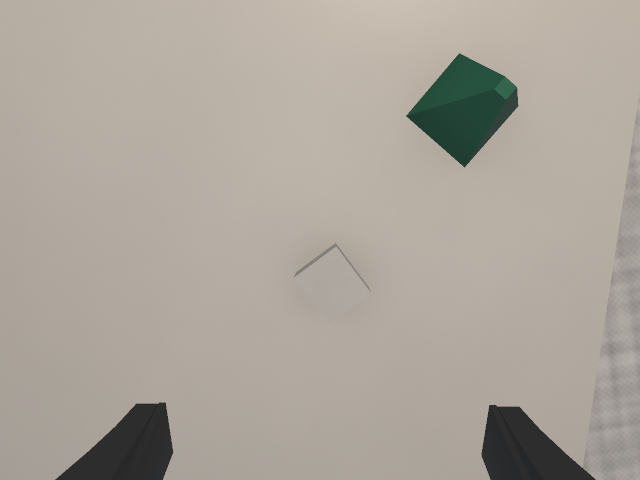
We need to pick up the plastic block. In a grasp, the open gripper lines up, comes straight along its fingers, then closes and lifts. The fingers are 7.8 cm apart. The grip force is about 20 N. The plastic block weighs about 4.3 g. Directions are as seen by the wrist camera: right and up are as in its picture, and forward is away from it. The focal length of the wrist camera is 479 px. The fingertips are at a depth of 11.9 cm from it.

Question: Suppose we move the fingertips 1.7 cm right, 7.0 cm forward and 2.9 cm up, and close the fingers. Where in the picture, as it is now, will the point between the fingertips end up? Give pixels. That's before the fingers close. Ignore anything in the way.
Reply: (366, 285)

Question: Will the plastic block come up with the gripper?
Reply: Yes

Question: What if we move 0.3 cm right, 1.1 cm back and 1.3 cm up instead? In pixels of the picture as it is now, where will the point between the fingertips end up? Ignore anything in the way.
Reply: (340, 388)

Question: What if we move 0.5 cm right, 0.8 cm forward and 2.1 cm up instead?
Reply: (345, 337)

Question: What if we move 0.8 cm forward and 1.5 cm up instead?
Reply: (326, 360)

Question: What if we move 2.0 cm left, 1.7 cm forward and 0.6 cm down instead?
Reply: (254, 426)

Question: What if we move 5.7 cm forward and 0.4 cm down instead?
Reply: (324, 378)

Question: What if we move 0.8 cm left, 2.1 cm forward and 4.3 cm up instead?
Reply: (297, 251)
